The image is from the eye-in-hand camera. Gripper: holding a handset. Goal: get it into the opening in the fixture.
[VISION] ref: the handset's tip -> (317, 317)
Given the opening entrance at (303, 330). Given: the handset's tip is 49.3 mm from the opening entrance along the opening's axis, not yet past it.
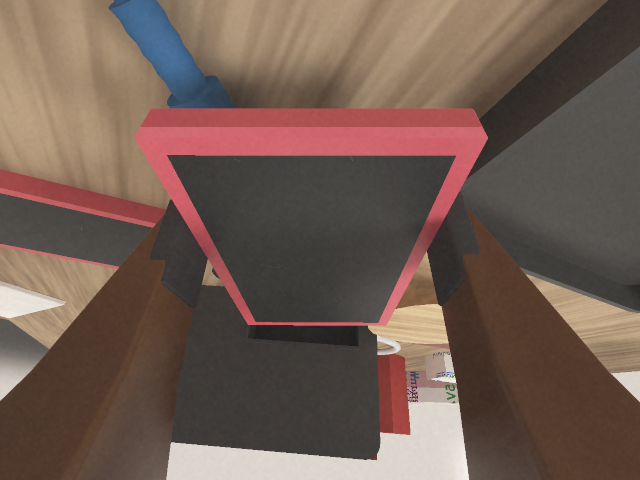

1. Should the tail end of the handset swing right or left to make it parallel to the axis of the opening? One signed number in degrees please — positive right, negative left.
0

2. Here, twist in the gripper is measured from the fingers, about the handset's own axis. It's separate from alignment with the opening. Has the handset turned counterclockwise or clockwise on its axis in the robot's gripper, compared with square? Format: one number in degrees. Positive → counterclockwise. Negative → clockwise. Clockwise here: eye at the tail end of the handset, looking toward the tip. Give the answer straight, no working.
0
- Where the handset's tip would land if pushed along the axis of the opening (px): (318, 343)
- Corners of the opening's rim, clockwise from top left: (252, 316), (358, 323), (358, 346), (247, 338)

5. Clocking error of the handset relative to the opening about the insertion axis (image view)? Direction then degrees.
CCW 4 deg

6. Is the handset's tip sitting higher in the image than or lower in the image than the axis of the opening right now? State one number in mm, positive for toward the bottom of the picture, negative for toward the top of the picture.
7.7
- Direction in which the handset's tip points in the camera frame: [0.00, 0.57, 0.82]
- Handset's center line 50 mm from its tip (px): (315, 260)
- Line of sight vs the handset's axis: 20°

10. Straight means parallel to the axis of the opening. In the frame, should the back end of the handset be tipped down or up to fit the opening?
down

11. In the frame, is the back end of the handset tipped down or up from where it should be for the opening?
up
